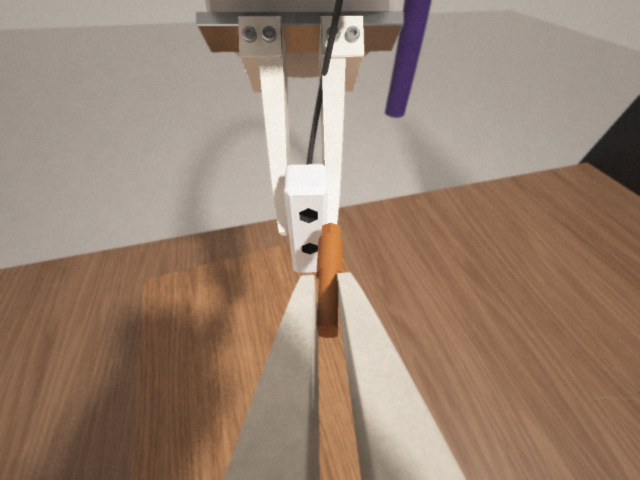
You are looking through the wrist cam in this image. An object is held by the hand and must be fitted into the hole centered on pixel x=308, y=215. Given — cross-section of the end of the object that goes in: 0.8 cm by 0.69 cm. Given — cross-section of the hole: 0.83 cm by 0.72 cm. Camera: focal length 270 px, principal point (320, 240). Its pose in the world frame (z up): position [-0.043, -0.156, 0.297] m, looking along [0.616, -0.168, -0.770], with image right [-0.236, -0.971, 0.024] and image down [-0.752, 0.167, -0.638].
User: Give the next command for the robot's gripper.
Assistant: Tilt the object's tail end 5.9° right and 6.4° toward the camera, pivoting on its tip. Turn it 3.6° clockwise, as seen from its tail end. Move the object 8.4 mm left and 4.1 mm toward the camera. Then guide it straight in.
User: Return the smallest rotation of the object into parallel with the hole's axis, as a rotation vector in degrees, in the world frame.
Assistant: [1, 7, 5]
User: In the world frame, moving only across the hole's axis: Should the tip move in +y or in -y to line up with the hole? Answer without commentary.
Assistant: +y
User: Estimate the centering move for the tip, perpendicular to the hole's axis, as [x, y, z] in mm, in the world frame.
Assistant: [1.8, 8.5, 3.5]
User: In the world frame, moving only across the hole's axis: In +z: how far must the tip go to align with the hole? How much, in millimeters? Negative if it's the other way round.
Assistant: 3.5
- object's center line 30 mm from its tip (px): (328, 301)
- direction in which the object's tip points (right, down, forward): [0.05, -0.82, 0.57]
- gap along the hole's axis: 3.5 mm
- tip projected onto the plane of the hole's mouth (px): (330, 221)
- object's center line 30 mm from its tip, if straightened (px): (337, 296)
